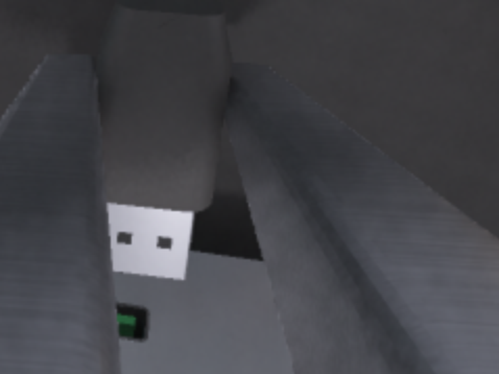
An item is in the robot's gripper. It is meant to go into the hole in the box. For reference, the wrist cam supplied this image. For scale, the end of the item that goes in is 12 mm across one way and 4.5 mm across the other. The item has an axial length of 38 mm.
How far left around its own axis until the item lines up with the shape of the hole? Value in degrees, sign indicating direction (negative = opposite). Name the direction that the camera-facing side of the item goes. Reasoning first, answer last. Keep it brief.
Across its leading end, its midline runs from (96, 260) to (184, 270)
Matched to the hole, that would run from (97, 258) to (184, 272)
So it's rolled about 3° right
So: 3
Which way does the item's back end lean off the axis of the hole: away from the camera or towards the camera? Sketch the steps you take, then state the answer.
If it were straight, the item would be seen about 41° from end-on
It's seen about 53° from end-on
Its back end leans 53 - 41 = 12° away from the camera, so its leading end points towards the camera
So: away
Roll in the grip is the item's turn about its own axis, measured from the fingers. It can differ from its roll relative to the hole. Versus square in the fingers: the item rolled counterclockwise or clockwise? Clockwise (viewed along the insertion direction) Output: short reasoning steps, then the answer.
Across its leading end, its midline runs from (96, 260) to (184, 270)
Square in the fingers, that would run from (96, 262) to (184, 268)
So it's rolled about 4° clockwise
So: clockwise
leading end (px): (140, 265)
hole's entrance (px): (102, 317)
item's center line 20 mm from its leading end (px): (155, 136)
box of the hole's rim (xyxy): [56, 296, 146, 340]
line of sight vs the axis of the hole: 37°
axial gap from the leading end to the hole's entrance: 12.0 mm
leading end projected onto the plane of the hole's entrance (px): (133, 320)
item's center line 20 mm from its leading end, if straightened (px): (153, 157)
